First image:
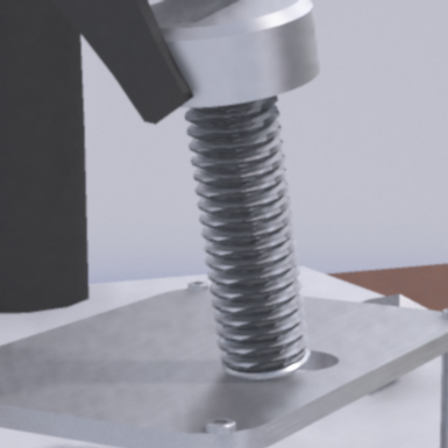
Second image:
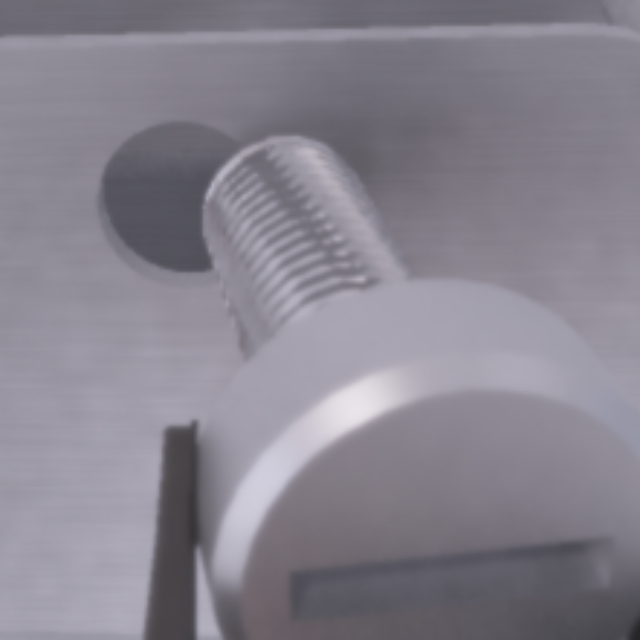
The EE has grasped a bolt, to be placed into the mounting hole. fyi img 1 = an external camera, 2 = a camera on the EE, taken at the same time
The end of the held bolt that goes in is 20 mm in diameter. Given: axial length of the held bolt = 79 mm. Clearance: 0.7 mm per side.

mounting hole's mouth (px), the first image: (291, 360)
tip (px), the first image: (265, 362)
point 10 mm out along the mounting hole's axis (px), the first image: (291, 316)
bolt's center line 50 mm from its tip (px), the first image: (235, 143)
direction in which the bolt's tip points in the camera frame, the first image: [0.13, 0.92, 0.36]
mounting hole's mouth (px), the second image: (182, 207)
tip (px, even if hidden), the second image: (280, 211)
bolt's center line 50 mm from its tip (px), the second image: (371, 407)
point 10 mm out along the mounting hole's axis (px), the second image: (174, 237)
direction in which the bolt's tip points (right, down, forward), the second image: [-0.11, -0.56, 0.82]
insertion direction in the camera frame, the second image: [0.11, -0.55, 0.83]
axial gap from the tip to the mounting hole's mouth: 2.2 mm
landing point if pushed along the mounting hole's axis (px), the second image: (281, 205)
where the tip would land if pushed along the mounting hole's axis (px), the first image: (265, 371)
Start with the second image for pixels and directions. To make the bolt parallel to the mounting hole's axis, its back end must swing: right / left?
left
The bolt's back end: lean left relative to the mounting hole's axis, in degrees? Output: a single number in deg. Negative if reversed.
-13
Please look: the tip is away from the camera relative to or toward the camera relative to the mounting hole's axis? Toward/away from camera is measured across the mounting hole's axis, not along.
toward
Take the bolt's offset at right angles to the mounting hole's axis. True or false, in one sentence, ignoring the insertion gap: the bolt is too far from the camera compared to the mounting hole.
False, it is not too far from the camera.
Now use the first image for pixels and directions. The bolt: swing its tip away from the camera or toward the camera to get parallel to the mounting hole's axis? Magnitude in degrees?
toward, 11°
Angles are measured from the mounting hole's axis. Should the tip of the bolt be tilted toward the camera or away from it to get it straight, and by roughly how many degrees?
Toward the camera, 11°
